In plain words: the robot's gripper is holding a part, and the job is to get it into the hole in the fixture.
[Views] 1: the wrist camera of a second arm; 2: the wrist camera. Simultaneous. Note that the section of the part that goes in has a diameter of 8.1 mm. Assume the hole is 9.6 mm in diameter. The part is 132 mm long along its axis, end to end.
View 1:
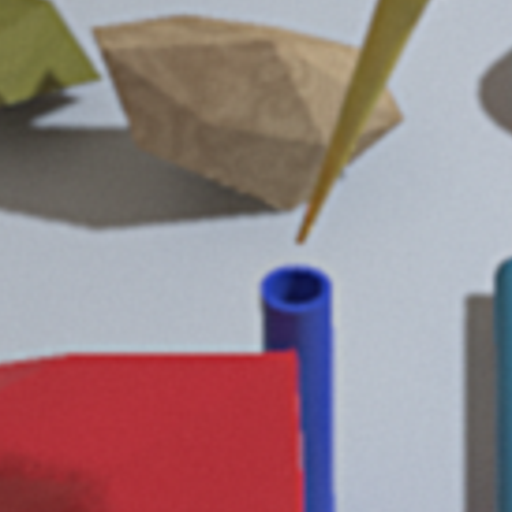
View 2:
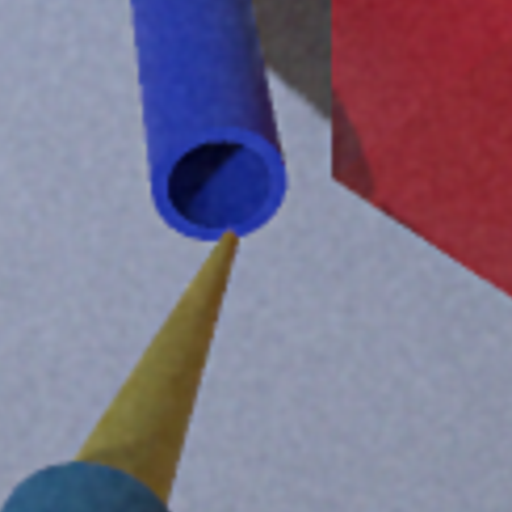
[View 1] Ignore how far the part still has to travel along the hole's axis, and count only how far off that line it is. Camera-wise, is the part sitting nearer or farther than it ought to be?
nearer
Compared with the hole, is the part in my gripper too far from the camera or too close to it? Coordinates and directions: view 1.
It's too close to the camera.
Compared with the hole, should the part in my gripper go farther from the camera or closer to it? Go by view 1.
It should go farther from the camera.
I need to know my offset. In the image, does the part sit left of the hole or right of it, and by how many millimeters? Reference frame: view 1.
Right of it, 0.8 mm
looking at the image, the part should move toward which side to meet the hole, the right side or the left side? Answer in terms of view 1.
the left side
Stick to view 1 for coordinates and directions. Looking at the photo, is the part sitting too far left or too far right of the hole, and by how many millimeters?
Too far right, 0.8 mm
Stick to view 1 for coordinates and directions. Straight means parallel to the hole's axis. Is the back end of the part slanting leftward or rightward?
It slants rightward.
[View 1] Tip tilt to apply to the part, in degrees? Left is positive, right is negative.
-19°
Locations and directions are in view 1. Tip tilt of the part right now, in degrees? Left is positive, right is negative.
+19°
